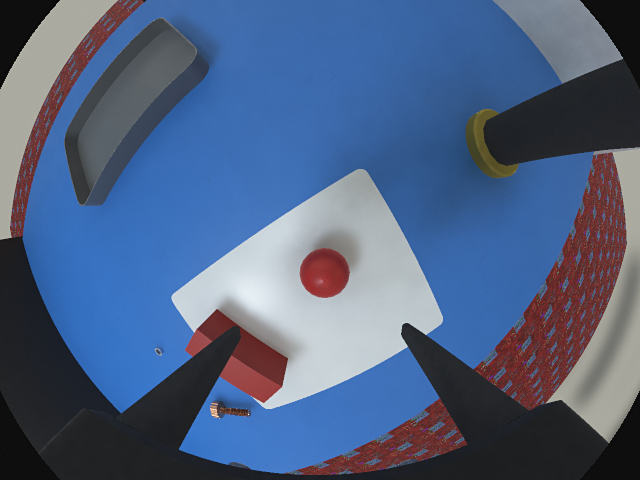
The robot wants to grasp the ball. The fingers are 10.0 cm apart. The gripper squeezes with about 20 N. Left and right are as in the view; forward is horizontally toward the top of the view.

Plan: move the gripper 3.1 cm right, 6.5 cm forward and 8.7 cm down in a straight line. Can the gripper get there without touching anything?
Yes
